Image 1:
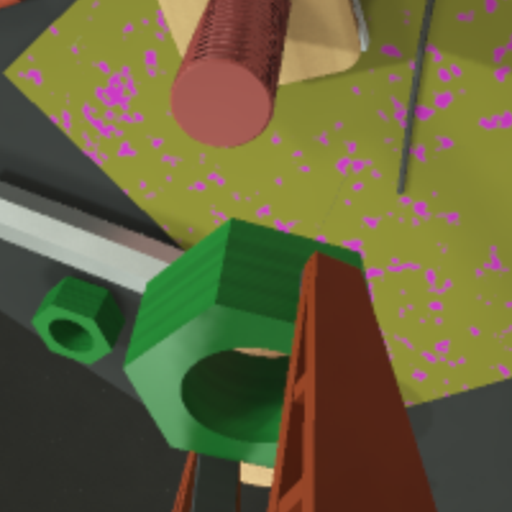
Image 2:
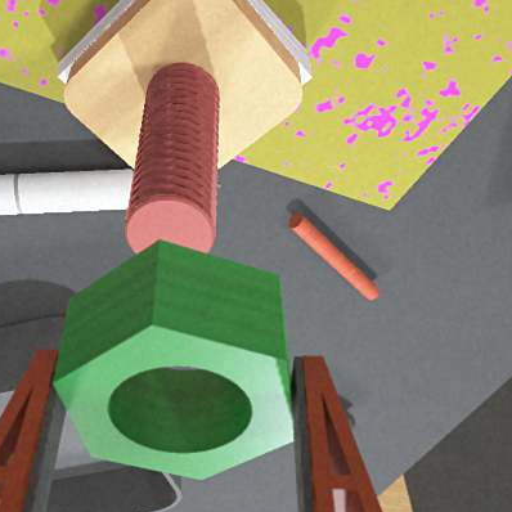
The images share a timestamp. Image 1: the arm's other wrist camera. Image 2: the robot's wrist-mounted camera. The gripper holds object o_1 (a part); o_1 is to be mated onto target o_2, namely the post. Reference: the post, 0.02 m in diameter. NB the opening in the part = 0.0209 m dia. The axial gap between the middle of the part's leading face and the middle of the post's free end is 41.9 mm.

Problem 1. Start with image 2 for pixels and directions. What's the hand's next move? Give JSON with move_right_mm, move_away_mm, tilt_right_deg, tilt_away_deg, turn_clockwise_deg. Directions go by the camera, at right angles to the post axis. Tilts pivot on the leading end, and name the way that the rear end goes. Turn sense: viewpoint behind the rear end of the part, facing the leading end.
{"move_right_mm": -4.0, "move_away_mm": 16.0, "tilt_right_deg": -1, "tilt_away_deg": 0, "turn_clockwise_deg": 0}
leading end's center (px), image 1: [266, 310]
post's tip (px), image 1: [220, 105]
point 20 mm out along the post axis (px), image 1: [204, 163]
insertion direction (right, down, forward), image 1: [0.05, -0.75, 0.66]
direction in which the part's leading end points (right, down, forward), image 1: [0.05, -0.76, 0.65]
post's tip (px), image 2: [169, 235]
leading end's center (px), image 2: [184, 327]
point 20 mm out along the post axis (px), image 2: [163, 301]
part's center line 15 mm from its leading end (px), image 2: [180, 402]
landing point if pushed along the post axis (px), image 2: [194, 173]
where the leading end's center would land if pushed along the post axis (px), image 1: [283, 159]

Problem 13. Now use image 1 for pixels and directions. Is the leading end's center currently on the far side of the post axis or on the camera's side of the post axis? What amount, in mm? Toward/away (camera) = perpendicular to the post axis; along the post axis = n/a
far side, 9.5 mm

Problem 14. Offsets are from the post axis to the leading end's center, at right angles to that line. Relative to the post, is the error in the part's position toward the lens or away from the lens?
Away from the lens
